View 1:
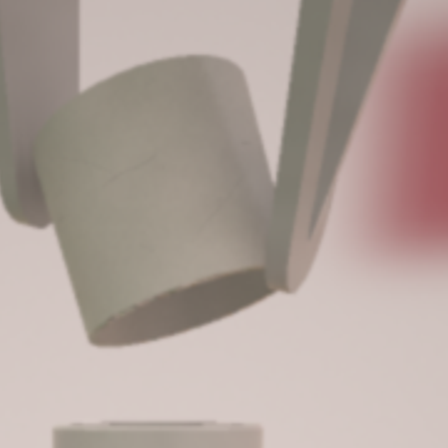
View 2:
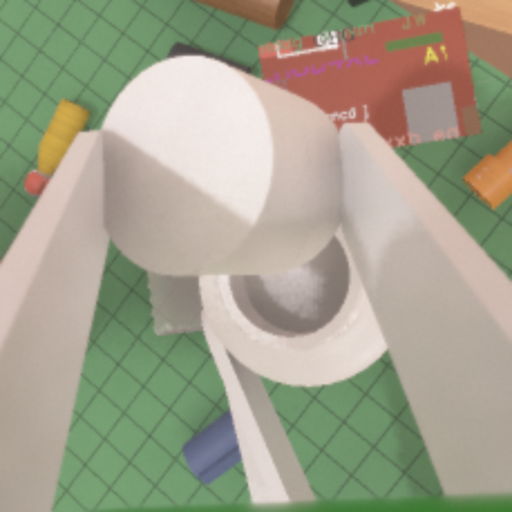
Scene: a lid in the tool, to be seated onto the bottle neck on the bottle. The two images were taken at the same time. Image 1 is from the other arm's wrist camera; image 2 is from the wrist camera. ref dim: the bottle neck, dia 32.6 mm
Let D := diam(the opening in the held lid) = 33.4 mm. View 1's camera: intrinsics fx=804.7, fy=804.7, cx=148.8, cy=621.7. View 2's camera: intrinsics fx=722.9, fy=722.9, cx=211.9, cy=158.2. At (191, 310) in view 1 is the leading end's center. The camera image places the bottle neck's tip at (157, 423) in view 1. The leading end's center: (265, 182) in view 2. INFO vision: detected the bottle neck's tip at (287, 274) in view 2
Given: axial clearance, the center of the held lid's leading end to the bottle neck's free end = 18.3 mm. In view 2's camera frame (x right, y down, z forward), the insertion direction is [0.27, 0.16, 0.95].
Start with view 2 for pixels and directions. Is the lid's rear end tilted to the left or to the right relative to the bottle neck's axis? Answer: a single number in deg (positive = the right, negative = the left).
-18
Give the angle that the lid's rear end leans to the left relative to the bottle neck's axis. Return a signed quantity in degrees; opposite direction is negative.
18
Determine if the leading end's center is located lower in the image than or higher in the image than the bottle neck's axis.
Higher
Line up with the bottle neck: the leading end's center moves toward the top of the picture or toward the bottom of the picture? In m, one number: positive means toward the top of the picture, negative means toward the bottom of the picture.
-0.0179
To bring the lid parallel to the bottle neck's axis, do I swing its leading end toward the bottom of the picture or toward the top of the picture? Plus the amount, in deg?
Down, 1 degree
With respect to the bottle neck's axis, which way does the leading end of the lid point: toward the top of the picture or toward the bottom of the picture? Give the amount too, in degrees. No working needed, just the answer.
Up, 1 degree
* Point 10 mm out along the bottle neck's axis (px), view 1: (157, 355)
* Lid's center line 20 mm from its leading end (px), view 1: (156, 188)
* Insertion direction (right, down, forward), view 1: [0.00, 0.97, 0.26]
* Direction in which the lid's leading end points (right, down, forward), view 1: [0.29, 0.95, 0.15]
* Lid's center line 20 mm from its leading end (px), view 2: (210, 170)
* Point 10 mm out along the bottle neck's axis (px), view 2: (279, 273)
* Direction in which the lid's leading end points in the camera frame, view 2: [0.55, 0.13, 0.83]
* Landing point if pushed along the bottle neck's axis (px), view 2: (281, 193)
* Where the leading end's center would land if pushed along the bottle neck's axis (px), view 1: (190, 421)
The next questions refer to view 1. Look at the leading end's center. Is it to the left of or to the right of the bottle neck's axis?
Right
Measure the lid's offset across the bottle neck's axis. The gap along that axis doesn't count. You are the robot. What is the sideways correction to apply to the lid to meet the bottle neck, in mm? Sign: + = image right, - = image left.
-5.3 mm
